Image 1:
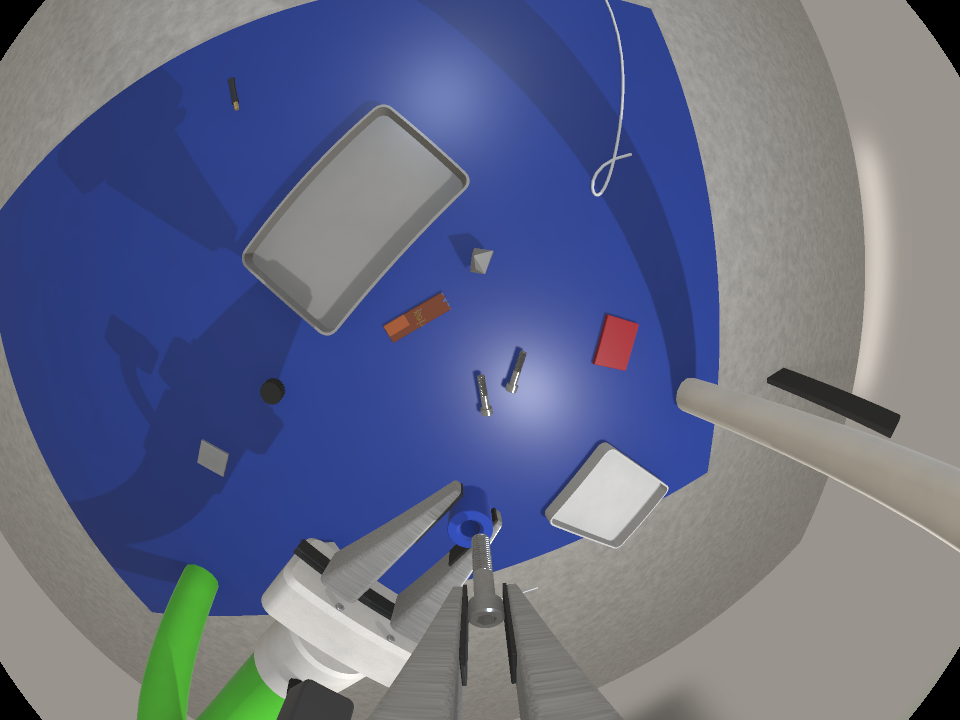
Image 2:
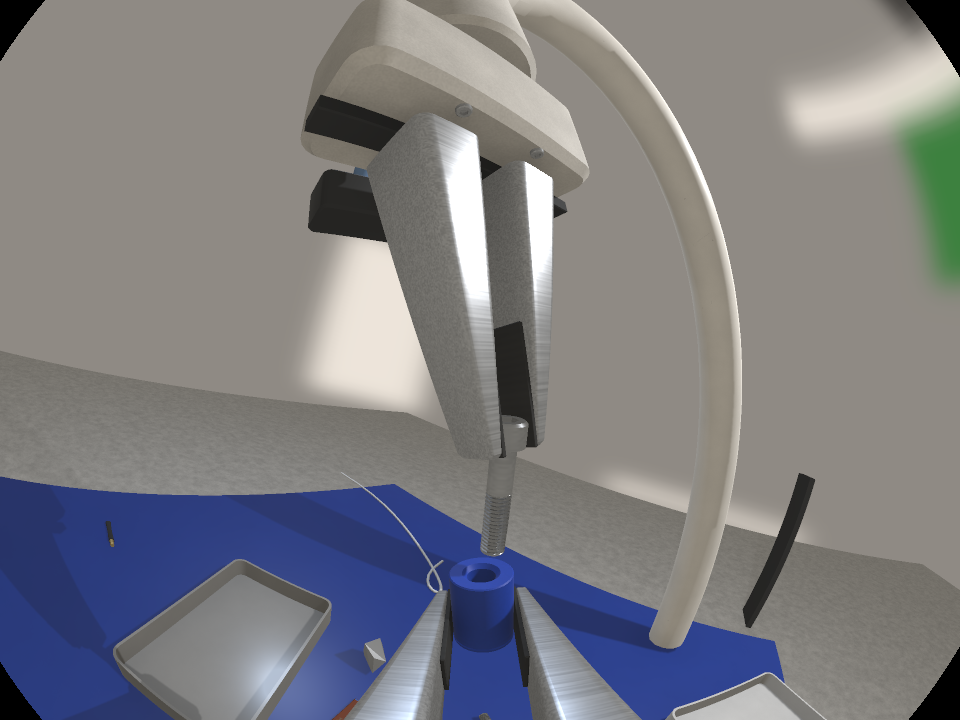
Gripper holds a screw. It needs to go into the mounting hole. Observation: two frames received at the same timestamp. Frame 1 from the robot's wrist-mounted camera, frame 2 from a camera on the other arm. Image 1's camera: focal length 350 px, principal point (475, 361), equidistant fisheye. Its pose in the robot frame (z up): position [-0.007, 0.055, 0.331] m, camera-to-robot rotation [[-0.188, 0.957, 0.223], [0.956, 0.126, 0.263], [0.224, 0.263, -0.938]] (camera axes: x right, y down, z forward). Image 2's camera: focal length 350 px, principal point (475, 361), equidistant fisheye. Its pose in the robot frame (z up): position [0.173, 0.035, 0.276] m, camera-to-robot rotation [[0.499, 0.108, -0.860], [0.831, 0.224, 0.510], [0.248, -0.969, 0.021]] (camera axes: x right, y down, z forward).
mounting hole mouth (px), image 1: (470, 530)
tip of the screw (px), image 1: (480, 539)
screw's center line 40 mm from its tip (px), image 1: (486, 612)
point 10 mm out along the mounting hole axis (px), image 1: (470, 542)
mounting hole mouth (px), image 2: (481, 572)
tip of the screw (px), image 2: (492, 550)
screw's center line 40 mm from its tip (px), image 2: (505, 431)
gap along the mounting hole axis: 0.0071 m
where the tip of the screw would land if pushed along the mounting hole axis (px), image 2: (492, 568)
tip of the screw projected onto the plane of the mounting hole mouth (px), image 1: (480, 531)
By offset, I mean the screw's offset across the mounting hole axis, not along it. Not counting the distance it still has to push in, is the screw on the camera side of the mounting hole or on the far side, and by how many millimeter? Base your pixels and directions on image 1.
On the far side, 0.7 mm.
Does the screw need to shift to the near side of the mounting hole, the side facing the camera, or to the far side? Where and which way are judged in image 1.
near
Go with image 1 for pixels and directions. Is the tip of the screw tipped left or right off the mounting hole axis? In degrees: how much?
left, 1 degree
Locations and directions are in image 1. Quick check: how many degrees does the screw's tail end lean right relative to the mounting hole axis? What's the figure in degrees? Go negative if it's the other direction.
1
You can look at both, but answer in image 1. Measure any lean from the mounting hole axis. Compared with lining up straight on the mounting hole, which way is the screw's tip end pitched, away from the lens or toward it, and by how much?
Toward the lens, 9°
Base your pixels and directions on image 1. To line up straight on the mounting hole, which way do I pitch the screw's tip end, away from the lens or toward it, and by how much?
Away from the lens, 9°
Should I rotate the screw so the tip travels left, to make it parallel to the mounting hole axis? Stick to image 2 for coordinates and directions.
no
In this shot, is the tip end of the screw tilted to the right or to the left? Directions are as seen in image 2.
It's tilted to the left.
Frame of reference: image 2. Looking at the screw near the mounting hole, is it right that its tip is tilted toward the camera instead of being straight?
No
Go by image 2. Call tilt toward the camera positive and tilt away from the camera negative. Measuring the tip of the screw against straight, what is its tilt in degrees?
-6°
